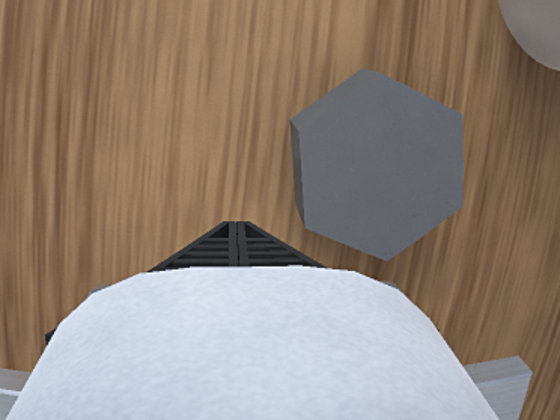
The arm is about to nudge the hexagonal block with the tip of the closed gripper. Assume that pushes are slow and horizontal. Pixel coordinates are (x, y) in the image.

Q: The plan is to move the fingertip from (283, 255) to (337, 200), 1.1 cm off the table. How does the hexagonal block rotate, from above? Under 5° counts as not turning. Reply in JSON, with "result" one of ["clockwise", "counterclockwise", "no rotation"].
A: {"result": "no rotation"}
